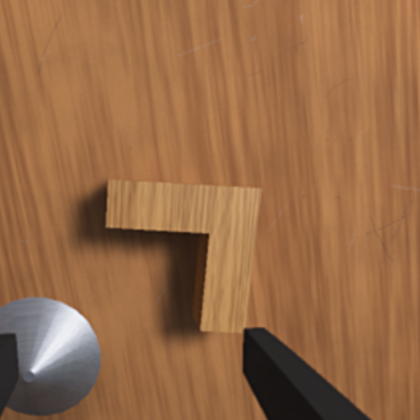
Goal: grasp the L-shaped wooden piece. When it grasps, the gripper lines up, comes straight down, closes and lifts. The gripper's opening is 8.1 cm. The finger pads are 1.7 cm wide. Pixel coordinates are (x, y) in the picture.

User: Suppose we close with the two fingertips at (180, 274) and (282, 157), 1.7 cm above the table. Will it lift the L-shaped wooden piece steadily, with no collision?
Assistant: Yes.
